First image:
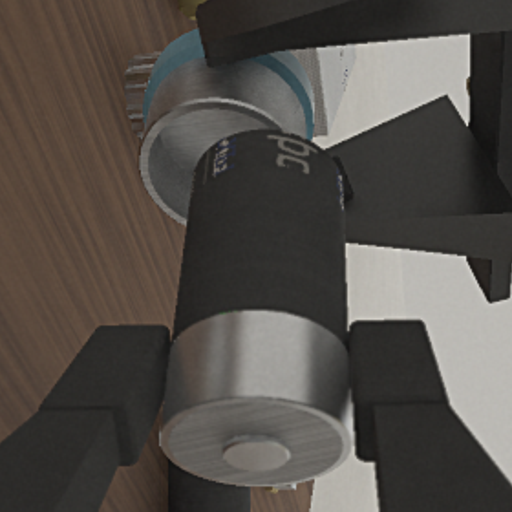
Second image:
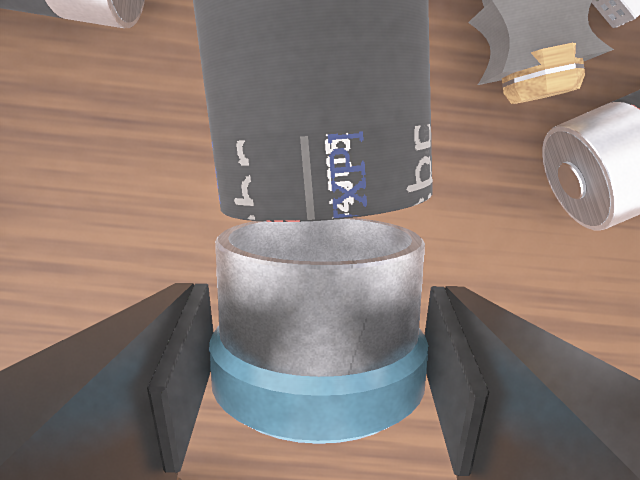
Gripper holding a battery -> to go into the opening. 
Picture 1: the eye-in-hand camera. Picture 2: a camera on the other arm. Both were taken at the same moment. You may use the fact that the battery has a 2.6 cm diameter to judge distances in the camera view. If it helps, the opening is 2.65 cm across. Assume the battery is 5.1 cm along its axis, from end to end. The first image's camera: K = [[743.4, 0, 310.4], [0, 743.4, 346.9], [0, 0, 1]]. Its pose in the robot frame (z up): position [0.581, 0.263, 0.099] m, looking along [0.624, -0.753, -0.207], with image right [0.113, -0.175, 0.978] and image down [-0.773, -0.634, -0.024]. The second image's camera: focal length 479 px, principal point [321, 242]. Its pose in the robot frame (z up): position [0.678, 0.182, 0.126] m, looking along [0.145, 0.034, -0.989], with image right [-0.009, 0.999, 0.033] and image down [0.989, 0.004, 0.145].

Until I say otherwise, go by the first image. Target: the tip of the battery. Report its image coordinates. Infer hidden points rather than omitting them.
[268, 188]
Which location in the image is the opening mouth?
[221, 174]
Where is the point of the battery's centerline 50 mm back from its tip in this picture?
[256, 448]
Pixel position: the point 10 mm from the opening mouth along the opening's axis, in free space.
[216, 209]
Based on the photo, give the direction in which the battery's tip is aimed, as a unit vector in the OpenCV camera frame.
[0.00, -0.82, 0.57]
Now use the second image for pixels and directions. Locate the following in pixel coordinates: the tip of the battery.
[326, 201]
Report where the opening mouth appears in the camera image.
[320, 235]
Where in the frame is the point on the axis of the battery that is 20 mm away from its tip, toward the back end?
[312, 29]
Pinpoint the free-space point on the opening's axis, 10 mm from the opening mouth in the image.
[321, 166]
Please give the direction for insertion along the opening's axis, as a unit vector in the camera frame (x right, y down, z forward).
[-0.01, 0.97, 0.25]
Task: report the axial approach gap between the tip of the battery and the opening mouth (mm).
6.6 mm
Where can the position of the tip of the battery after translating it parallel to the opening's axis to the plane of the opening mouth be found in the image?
[325, 251]
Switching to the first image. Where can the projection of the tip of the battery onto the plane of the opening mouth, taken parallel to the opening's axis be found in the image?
[269, 165]
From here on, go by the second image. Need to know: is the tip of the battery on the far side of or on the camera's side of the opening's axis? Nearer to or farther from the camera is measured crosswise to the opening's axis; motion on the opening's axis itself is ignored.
camera's side
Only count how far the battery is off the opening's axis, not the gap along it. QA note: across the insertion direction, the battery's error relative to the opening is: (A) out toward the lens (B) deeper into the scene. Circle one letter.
A
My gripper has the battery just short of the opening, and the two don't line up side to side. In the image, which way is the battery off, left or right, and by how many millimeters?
Right, 0.7 mm
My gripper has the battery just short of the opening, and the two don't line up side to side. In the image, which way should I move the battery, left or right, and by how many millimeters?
Left, 0.7 mm
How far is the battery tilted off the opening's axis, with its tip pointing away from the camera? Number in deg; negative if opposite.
0
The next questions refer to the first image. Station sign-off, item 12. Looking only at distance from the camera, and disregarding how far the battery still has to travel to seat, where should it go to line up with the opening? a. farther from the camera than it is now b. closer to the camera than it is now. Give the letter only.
a
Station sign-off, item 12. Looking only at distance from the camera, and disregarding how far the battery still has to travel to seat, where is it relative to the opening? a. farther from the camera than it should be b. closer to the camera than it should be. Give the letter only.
b
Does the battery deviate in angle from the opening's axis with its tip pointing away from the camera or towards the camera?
towards
